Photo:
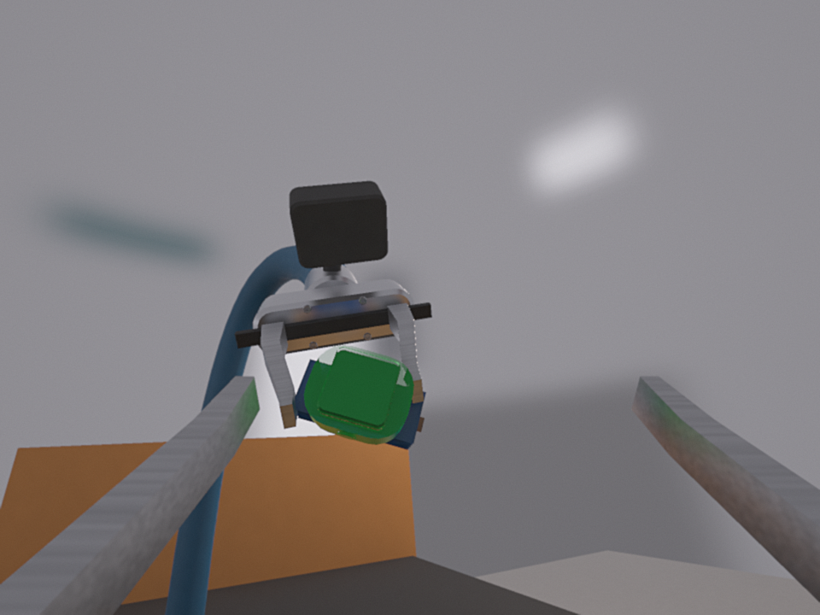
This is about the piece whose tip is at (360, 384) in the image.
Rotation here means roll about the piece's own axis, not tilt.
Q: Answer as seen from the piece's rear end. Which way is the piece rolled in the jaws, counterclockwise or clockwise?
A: Counterclockwise
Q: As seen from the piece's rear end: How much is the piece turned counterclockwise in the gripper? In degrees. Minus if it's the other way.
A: 27
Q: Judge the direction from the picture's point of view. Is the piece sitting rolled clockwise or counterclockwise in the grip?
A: Clockwise
